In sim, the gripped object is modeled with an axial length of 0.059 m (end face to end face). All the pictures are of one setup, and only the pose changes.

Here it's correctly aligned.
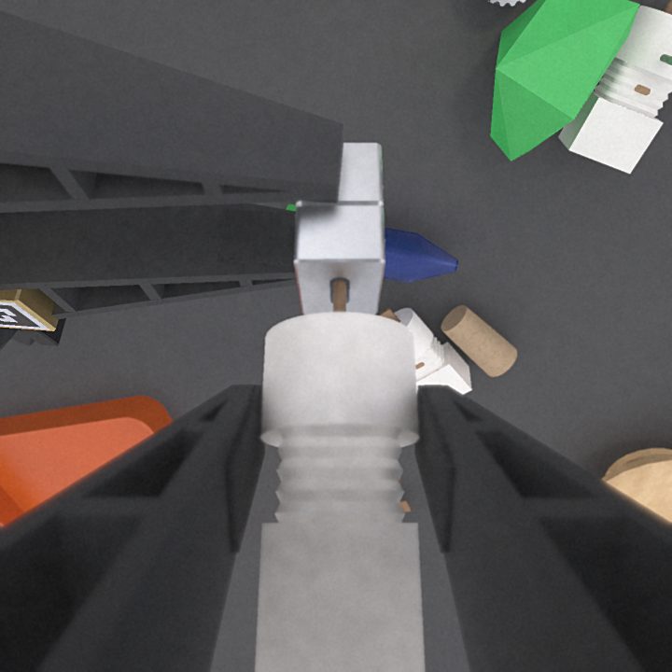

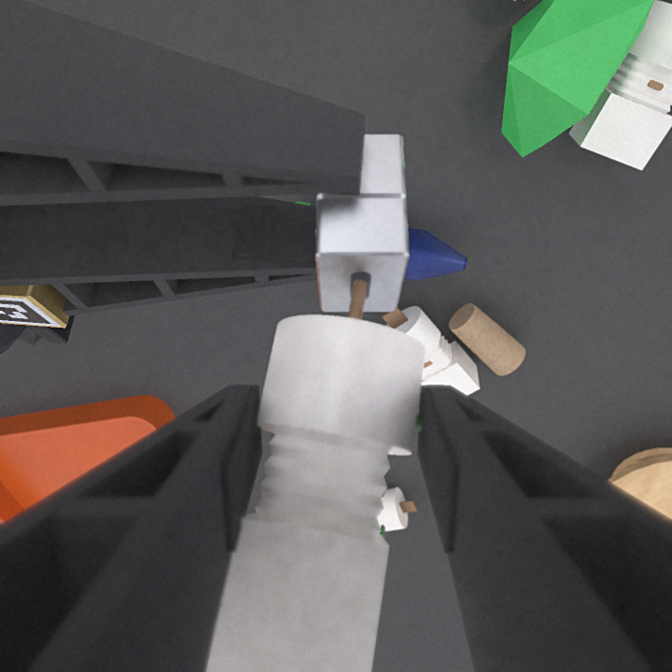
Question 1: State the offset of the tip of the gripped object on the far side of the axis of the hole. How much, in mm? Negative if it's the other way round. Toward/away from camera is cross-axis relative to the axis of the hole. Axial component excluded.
-0.1
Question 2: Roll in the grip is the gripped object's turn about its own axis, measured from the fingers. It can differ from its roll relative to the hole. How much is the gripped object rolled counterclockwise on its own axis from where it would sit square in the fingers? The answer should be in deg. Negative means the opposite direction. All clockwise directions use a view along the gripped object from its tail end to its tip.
0.5
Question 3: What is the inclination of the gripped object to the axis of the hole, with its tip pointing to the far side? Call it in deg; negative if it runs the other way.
-5.0
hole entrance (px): [360, 286]
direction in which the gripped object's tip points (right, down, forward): [0.18, -0.95, 0.27]
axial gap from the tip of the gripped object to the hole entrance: 0.7 mm

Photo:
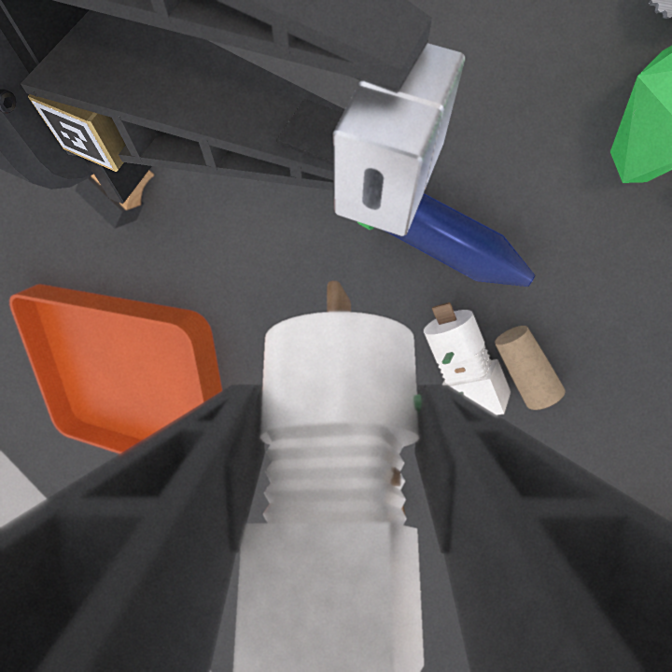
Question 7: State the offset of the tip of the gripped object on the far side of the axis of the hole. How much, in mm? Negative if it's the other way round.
8.9
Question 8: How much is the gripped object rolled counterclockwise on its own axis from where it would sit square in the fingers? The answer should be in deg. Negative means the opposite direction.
15.1
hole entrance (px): [372, 190]
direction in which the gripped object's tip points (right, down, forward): [0.00, -0.93, 0.36]
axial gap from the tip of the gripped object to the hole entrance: 16.1 mm

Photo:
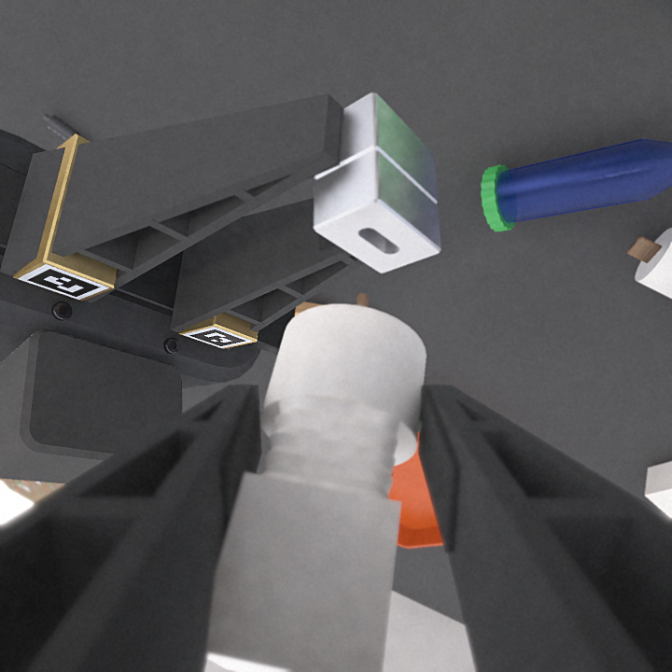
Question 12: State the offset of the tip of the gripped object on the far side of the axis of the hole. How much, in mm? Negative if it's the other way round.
4.0
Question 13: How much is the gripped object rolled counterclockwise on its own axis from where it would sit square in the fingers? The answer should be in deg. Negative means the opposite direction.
-2.2
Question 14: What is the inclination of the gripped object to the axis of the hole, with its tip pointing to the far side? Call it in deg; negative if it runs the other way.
15.0
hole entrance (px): [379, 241]
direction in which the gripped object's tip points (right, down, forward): [0.18, -0.80, 0.57]
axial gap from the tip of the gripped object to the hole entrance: 11.9 mm

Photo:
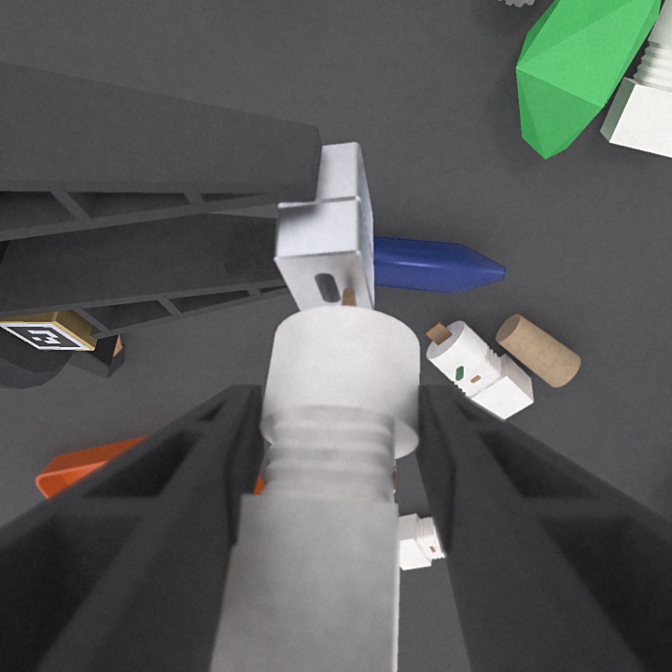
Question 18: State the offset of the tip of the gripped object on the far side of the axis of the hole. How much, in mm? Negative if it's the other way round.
2.2
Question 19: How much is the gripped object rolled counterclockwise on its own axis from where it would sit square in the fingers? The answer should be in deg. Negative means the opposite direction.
6.1
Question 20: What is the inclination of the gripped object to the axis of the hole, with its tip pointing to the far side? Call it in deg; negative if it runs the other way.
6.5
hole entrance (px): [328, 288]
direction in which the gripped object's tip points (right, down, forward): [0.09, -0.85, 0.51]
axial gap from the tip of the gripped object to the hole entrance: 1.7 mm

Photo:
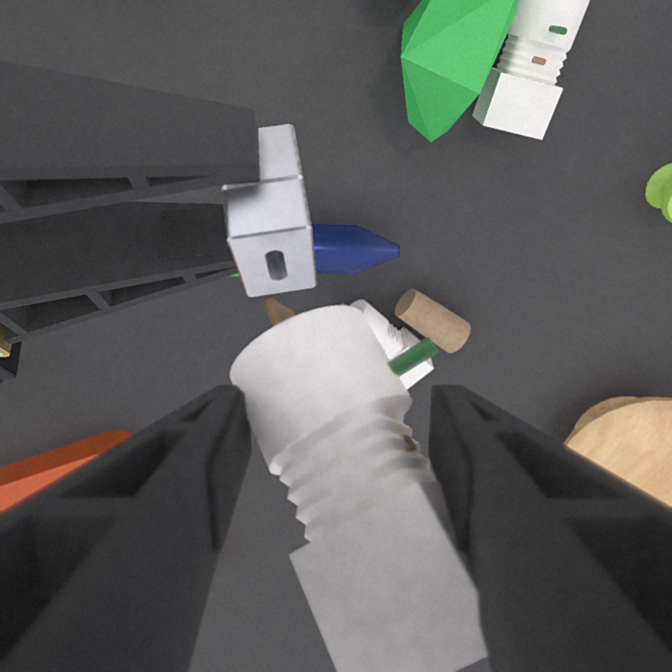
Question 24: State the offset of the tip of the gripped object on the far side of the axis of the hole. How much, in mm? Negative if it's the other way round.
-1.8
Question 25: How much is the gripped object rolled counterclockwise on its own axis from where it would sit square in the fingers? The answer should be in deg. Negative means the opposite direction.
23.7
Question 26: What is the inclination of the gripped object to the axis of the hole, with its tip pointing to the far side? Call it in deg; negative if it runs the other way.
3.4
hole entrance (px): [276, 266]
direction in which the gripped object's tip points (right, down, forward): [-0.43, -0.81, 0.39]
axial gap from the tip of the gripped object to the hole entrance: 9.6 mm

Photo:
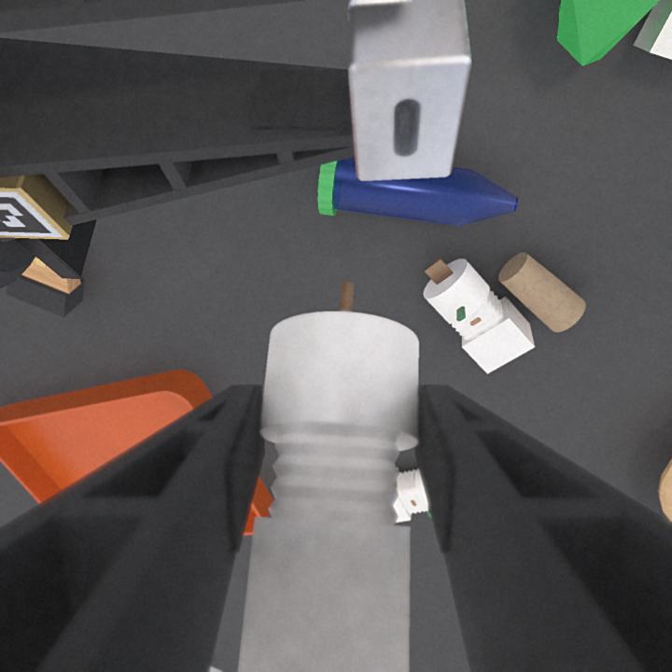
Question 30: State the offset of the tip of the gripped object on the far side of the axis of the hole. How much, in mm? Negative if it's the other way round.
27.0
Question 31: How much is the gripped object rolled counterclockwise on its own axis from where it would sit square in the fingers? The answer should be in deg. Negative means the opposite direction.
0.0
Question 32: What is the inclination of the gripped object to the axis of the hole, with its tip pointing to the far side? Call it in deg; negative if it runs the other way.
0.7
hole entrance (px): [406, 129]
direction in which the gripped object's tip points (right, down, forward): [0.06, -0.93, 0.37]
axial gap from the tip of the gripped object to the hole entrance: 11.5 mm

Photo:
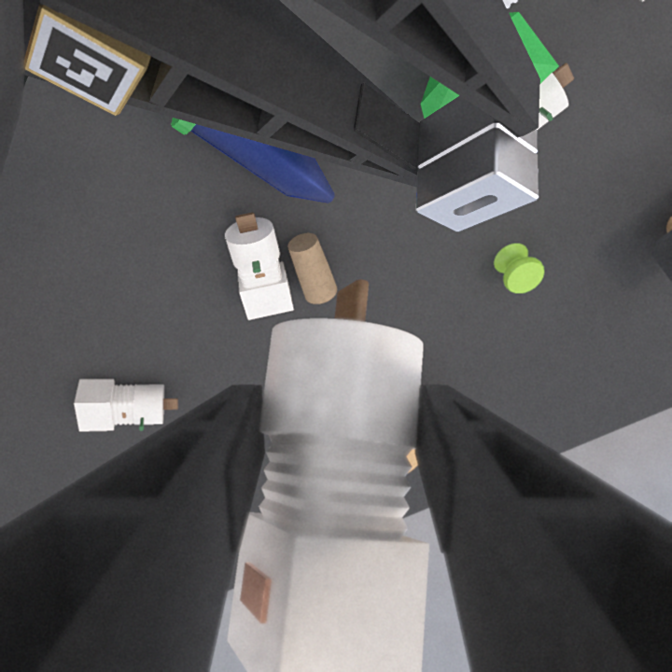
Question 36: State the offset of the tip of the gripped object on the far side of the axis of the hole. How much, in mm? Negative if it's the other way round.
-21.0
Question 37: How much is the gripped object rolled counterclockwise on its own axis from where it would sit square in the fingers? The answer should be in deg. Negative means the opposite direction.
-24.1
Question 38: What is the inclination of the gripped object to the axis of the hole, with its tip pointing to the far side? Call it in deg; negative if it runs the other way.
-1.7
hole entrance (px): [474, 205]
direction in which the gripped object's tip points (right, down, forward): [0.10, -0.97, 0.23]
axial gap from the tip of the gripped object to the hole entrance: 27.3 mm
